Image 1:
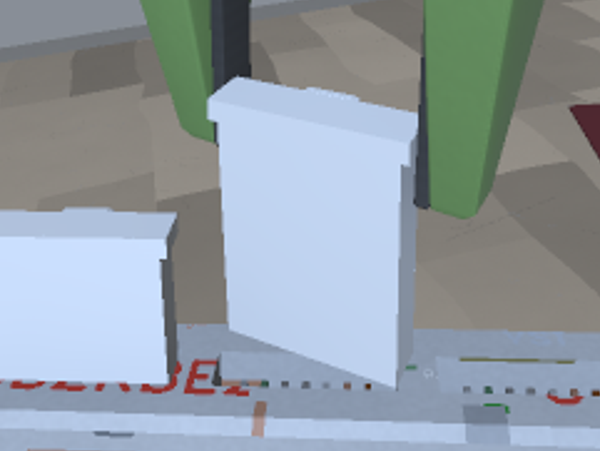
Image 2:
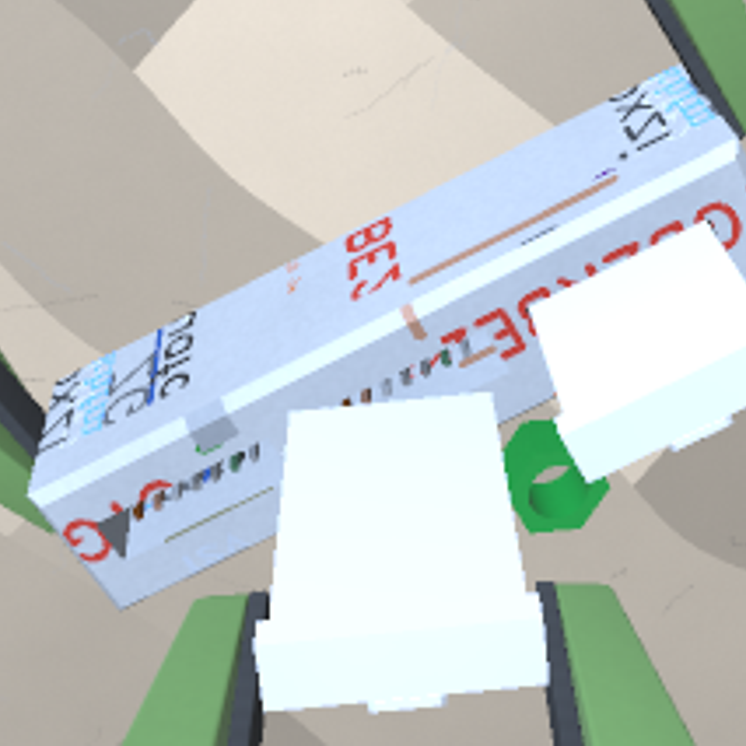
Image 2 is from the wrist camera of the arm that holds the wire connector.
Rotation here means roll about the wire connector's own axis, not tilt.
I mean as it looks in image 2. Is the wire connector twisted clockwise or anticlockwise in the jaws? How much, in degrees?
3° anticlockwise
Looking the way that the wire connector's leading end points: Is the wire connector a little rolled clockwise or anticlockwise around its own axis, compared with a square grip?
Anticlockwise
